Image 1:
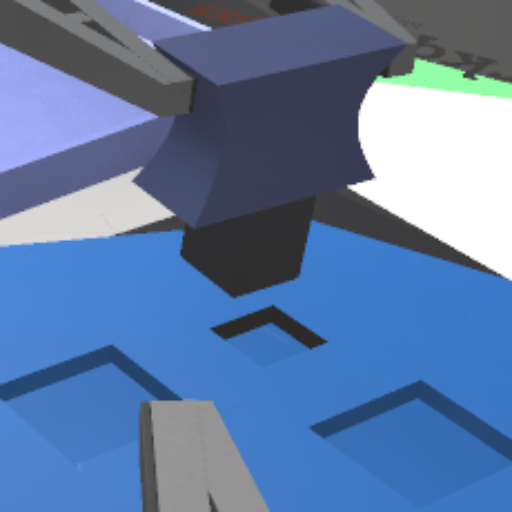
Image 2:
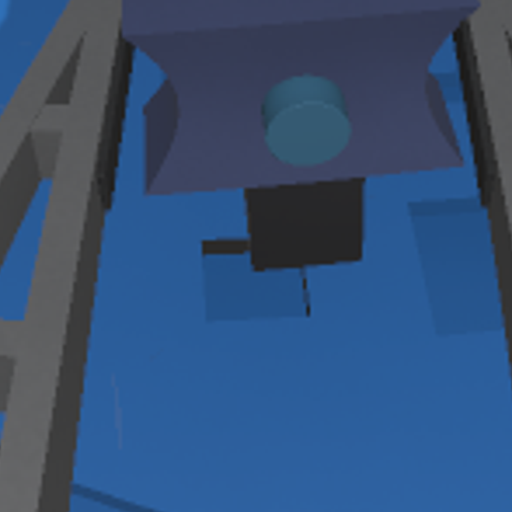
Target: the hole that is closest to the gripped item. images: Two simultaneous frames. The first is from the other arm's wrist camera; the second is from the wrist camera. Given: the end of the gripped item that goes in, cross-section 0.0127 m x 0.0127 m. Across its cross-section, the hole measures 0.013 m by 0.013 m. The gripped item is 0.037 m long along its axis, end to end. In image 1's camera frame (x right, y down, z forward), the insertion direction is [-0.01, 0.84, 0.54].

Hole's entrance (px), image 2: (254,277)

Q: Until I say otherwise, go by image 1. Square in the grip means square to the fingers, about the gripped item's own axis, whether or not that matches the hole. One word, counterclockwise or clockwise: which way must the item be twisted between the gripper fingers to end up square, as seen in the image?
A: clockwise

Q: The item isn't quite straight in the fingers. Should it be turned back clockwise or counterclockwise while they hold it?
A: It should be turned back clockwise, 6 degrees.
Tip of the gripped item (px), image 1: (238,268)
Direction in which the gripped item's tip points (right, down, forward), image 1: [-0.10, 0.82, 0.56]
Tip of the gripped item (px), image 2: (301,228)
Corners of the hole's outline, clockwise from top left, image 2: (201,240), (299,235), (310,316), (206,321)
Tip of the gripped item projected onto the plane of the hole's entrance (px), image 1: (233,338)
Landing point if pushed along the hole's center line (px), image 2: (296,288)
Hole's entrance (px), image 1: (268,335)
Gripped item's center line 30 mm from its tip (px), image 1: (273,87)
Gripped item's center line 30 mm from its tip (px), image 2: (296,31)

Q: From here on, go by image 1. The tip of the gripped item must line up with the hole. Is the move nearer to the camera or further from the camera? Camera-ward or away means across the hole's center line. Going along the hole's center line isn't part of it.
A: Further

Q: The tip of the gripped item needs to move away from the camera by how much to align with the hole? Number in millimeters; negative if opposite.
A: 1.9
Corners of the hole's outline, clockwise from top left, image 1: (208,328), (273,304), (328,342), (263,367)

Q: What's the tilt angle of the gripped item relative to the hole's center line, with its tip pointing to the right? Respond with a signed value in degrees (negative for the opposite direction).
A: -5

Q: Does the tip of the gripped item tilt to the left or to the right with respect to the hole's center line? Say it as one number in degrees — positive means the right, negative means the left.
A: -5
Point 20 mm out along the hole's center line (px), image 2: (257,176)

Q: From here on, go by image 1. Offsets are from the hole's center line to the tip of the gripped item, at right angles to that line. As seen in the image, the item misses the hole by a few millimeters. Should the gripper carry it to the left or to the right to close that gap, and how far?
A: To the right, 5.3 mm

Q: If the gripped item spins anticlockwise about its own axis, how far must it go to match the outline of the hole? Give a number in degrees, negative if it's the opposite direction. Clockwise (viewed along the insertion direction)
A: 0

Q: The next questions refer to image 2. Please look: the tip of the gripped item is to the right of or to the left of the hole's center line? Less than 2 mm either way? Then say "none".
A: Right

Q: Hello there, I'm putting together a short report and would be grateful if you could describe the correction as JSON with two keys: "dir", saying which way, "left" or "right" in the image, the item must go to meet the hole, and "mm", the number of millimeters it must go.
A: {"dir": "left", "mm": 5.5}
